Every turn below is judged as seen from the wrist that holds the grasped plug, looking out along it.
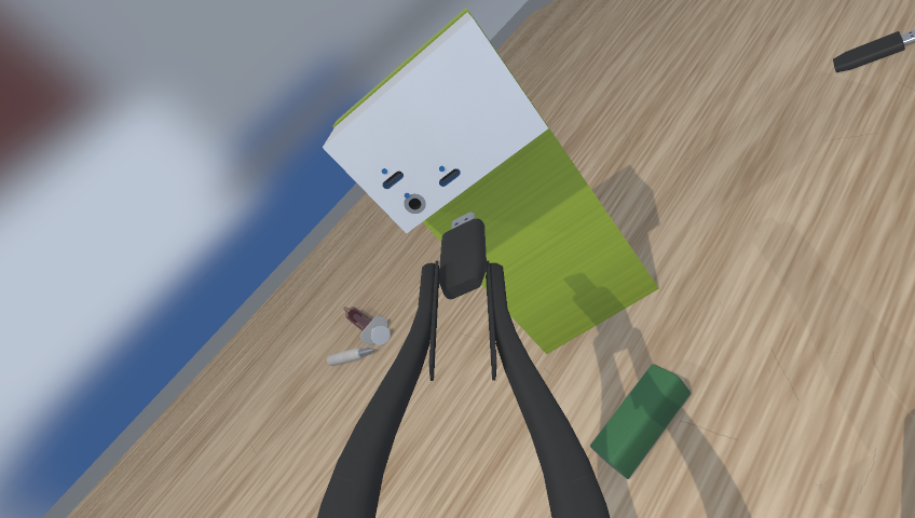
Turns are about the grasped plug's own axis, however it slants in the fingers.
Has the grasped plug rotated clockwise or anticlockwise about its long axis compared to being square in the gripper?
Anticlockwise

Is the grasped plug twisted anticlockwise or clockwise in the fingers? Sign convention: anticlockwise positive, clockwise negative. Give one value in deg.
31
